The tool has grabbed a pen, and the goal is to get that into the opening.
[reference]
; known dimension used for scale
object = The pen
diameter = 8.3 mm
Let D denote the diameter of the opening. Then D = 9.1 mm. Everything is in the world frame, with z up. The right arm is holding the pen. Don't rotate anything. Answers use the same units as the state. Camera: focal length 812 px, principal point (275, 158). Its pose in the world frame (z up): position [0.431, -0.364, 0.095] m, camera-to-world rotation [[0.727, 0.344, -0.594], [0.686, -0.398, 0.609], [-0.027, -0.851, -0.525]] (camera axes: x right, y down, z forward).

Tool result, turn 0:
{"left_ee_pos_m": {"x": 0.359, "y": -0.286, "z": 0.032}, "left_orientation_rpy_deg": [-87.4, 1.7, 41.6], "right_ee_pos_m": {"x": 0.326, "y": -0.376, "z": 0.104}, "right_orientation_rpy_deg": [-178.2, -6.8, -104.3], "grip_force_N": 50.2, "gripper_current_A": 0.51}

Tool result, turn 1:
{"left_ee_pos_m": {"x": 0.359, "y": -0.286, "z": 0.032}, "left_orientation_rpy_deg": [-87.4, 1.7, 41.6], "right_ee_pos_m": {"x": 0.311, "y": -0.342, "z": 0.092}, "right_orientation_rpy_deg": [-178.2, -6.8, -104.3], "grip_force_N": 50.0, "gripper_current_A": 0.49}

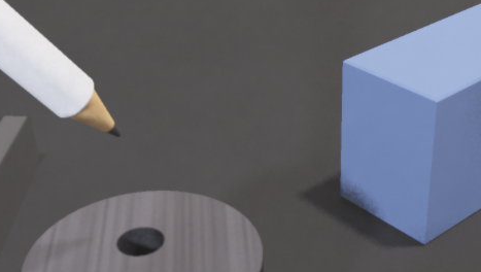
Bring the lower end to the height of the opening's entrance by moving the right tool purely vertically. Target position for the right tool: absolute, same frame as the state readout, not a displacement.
{"x": 0.311, "y": -0.342, "z": 0.070}
